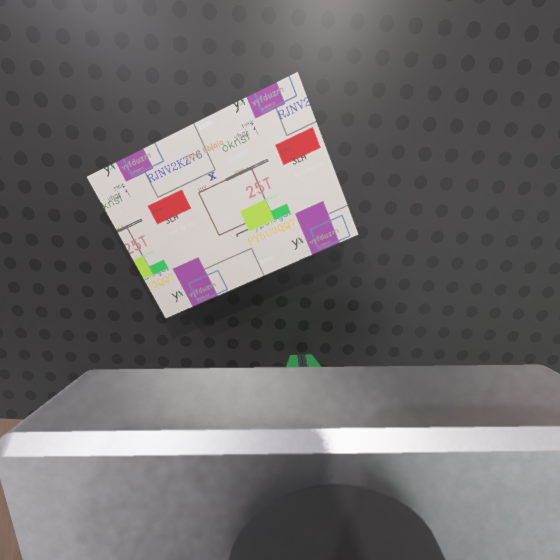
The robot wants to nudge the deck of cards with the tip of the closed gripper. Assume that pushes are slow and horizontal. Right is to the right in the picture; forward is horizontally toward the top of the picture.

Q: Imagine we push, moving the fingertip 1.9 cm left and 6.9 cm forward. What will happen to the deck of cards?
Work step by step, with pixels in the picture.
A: The push goes from [301, 362] to [261, 220].
In the picture, it goes mostly up.
The center of mass is at [229, 207].
The push's line passes right of the center of mass.
Pushing up, right of the center of mass, turns it counterclockwise.
Answer: It slides, and turns counterclockwise by about 10° (seen from above).
